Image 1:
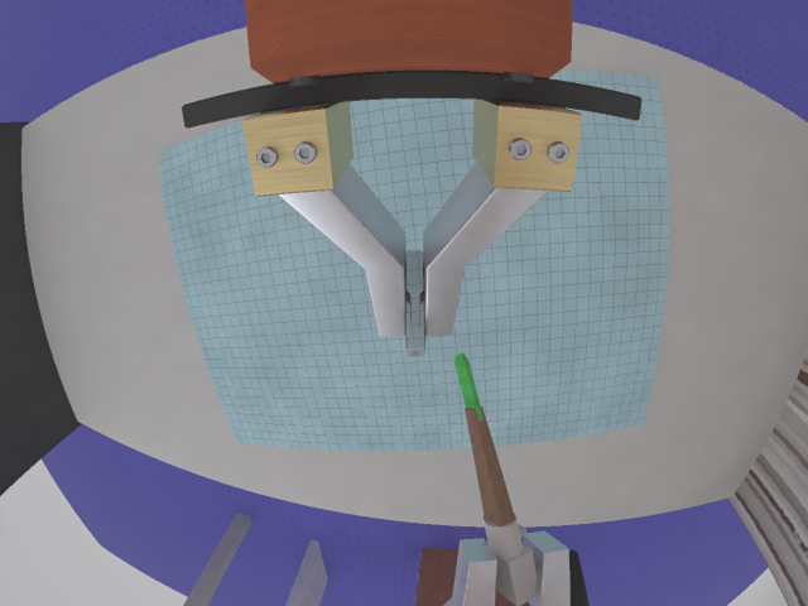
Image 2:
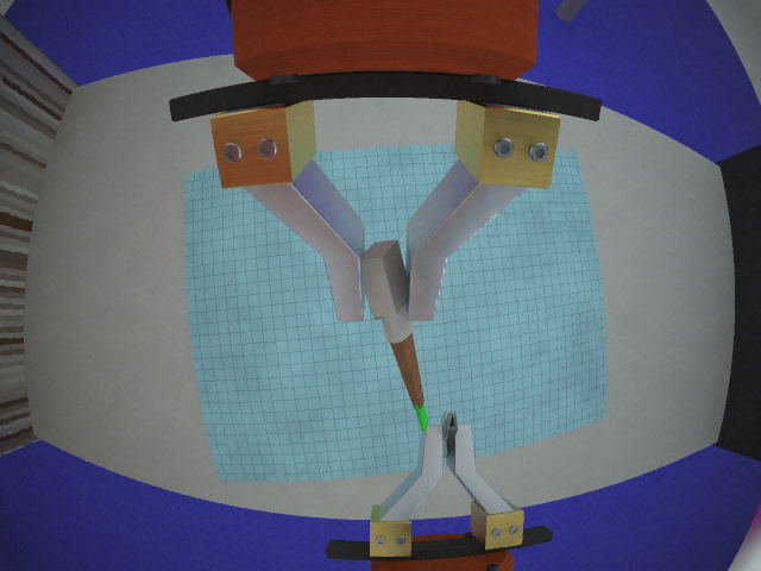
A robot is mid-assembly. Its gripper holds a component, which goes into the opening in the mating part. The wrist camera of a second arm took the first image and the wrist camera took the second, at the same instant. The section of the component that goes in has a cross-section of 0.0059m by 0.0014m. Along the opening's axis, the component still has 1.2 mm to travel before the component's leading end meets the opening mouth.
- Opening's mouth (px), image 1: (415, 353)
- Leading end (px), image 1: (459, 353)
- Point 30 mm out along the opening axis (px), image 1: (416, 469)
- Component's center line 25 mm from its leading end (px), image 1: (482, 447)
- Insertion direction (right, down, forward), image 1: [0.00, -0.94, 0.35]
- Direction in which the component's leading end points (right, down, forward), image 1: [-0.25, -0.96, 0.14]
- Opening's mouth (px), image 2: (450, 419)
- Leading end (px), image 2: (425, 428)
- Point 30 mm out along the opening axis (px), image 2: (463, 374)
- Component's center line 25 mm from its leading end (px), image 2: (413, 382)
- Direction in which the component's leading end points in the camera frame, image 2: [0.25, 0.89, 0.38]
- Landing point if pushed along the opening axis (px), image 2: (425, 430)
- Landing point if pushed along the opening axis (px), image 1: (459, 349)
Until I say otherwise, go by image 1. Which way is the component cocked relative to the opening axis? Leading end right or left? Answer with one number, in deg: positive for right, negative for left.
-13.3
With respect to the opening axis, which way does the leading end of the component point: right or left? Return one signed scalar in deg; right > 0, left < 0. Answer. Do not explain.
-13.3
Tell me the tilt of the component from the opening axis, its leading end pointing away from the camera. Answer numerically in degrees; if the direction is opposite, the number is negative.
-13.0
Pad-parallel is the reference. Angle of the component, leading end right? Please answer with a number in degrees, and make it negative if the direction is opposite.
-14.1
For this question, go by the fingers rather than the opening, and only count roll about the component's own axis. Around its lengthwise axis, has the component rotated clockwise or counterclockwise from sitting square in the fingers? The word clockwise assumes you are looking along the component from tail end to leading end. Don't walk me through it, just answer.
Clockwise
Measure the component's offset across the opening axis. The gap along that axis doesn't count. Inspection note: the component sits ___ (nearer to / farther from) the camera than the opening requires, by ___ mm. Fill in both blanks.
Nearer to, 3.8 mm
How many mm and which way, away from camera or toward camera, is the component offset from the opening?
3.8 mm toward the camera.
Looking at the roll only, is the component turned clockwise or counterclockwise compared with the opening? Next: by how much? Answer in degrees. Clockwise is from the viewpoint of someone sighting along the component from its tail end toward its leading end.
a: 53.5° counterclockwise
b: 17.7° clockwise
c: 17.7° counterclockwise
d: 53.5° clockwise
b
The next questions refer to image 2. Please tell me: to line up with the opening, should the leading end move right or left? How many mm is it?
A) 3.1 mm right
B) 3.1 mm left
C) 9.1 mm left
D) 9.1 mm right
D
